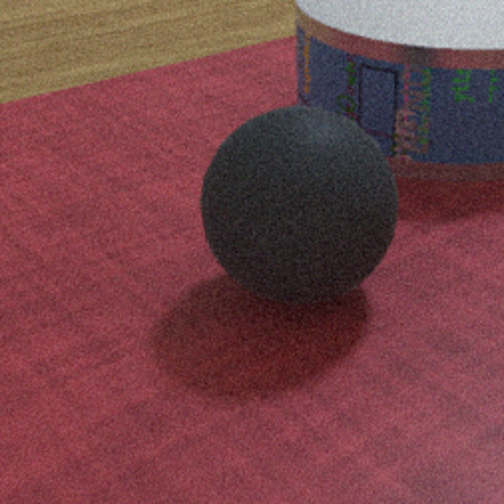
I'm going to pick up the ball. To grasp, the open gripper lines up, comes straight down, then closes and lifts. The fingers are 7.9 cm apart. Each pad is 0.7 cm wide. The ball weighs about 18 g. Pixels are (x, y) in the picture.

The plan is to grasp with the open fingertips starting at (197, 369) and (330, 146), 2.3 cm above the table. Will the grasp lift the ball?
Yes
